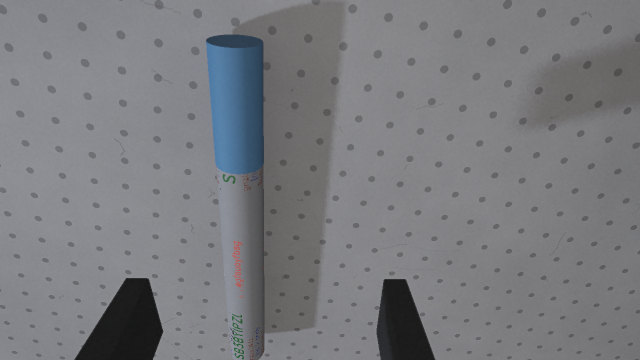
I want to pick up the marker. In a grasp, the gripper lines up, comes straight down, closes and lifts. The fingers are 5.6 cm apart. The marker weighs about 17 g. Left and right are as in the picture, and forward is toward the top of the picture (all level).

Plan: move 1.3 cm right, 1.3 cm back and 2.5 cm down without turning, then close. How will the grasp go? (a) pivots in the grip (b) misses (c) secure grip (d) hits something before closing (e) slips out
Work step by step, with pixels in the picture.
Open fingertips: (231, 272) and (406, 273)
Their height above the table: 3.4 cm
Way in: clear.
Between the pads: nothing. They close 1.8 cm short of it.
Answer: b
